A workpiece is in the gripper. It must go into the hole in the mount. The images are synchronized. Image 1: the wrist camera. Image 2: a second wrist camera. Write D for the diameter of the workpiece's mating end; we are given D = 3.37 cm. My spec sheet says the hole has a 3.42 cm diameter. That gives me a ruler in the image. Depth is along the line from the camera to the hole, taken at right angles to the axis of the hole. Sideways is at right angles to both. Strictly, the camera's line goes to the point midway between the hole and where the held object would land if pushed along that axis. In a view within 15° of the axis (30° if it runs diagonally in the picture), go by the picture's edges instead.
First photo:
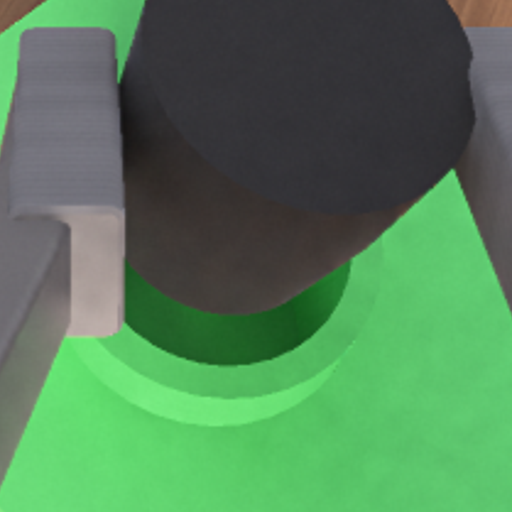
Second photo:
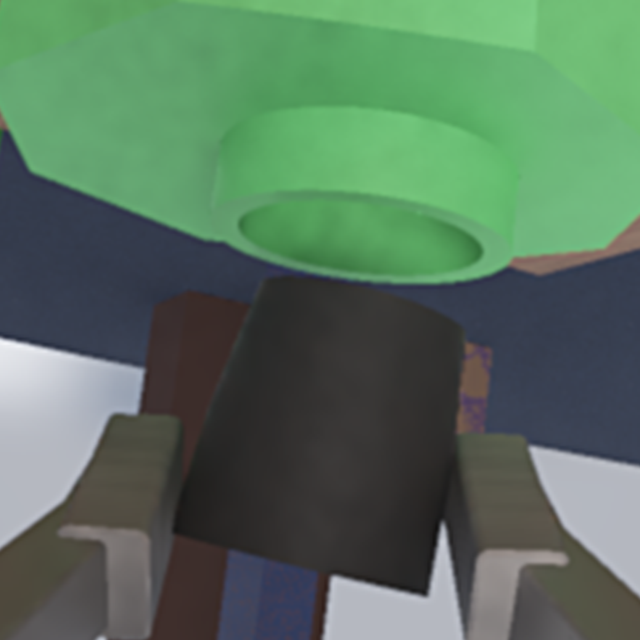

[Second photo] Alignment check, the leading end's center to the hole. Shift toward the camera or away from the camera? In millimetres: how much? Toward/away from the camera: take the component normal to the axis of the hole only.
0.0 mm
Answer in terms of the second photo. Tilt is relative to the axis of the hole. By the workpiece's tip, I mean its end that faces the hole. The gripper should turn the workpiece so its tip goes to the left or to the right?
So the tip goes to the left.
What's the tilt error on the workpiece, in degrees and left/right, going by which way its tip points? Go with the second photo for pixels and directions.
7° right
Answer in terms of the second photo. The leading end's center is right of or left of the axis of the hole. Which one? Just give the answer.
right
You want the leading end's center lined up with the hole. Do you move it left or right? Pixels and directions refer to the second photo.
left
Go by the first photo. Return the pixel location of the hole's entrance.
(218,232)
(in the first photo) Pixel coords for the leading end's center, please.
(218,200)
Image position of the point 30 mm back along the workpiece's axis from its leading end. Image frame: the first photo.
(295,79)
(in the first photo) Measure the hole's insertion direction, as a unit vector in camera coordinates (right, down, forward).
[-0.07, 0.55, 0.83]
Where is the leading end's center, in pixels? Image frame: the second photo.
(362,310)
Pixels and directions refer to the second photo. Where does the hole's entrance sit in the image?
(360,241)
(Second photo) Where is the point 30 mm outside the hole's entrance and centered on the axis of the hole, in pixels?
(334,456)
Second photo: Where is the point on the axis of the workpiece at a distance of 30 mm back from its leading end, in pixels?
(308,525)
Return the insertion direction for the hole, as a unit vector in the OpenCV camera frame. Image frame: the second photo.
[0.12, -0.97, 0.19]
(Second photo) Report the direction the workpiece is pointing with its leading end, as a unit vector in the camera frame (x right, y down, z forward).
[0.25, -0.96, 0.16]
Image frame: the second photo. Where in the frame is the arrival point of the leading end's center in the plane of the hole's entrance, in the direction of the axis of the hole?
(370,242)
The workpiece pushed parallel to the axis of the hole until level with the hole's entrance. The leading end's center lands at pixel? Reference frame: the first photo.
(207,232)
